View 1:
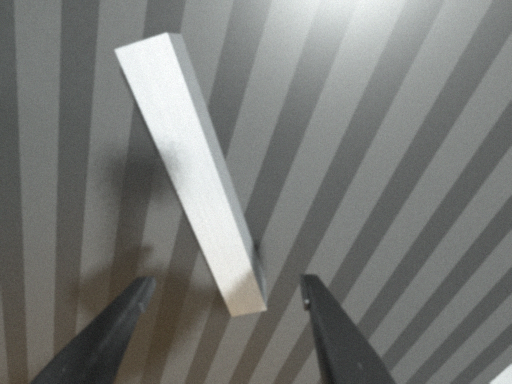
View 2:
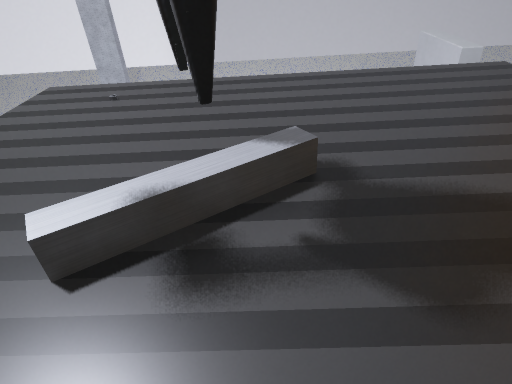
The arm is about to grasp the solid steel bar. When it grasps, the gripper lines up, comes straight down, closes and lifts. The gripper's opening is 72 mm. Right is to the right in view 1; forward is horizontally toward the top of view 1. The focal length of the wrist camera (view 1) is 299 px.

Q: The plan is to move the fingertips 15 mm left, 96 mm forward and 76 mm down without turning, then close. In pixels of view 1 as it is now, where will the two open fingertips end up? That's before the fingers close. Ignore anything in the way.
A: [144, 62] and [267, 59]

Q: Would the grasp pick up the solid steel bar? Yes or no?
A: No
